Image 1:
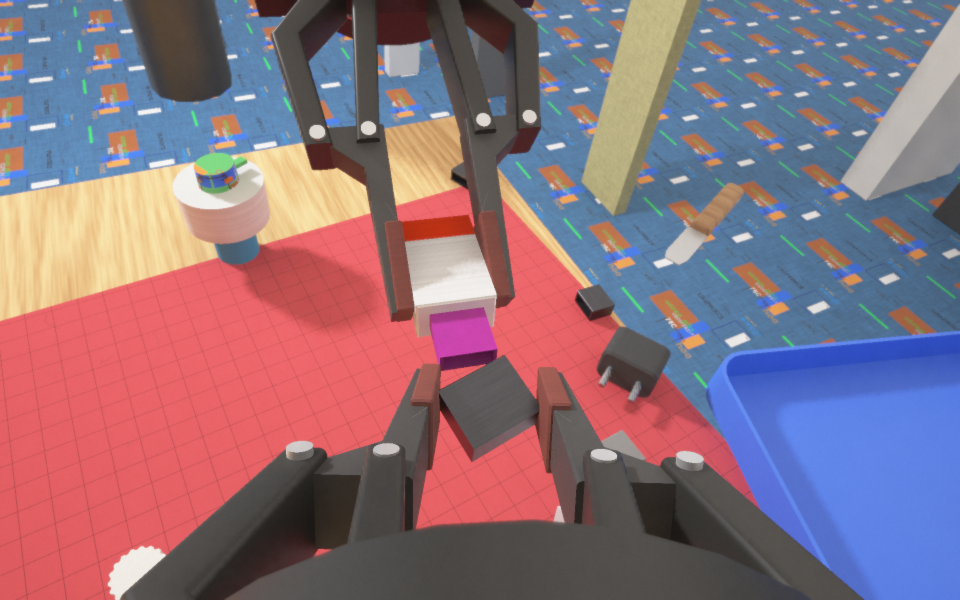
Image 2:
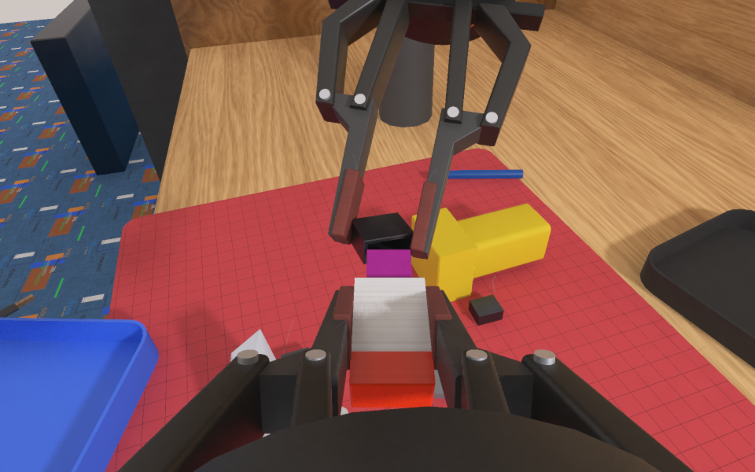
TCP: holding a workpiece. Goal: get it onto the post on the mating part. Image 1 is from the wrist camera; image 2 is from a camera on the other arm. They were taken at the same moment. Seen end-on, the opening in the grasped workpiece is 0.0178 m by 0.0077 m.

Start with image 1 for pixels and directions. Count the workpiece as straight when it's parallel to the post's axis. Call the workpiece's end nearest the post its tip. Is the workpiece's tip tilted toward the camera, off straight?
Yes.
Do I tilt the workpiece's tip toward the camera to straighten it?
No.
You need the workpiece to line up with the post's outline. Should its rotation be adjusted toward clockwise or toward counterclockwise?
It should be adjusted toward clockwise.
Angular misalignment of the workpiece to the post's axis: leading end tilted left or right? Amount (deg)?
Left, 17°
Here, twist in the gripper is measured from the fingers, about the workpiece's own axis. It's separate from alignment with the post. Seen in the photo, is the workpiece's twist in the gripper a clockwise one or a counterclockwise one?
It's a clockwise twist.
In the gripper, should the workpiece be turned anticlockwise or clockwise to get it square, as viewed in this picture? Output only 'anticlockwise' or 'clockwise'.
anticlockwise
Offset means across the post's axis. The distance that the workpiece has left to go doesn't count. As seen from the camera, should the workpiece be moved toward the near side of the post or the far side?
near
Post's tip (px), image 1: x=468, y=360
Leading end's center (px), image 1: x=470, y=380
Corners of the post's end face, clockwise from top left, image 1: x=439, y=357, x=497, y=348, x=496, y=362, x=439, y=371
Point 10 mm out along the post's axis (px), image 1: x=476, y=389
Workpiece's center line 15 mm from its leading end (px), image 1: x=500, y=426
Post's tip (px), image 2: x=388, y=255
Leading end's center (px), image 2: x=389, y=249
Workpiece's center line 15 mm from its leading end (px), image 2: x=376, y=230
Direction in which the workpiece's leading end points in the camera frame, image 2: [0.34, 0.48, -0.81]
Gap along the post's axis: 5.2 mm
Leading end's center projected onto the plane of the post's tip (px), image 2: x=389, y=258
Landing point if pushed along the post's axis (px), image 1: x=466, y=365
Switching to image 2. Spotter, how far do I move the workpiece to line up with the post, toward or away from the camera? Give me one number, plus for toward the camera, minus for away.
+2.0 mm
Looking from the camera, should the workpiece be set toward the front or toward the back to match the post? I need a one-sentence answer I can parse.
It should be set toward the front.
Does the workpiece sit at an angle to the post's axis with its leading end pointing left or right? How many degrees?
Right, 20°
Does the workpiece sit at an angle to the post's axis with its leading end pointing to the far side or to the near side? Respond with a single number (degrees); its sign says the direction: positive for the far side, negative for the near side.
-12
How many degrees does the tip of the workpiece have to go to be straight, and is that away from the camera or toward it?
12°, away from the camera
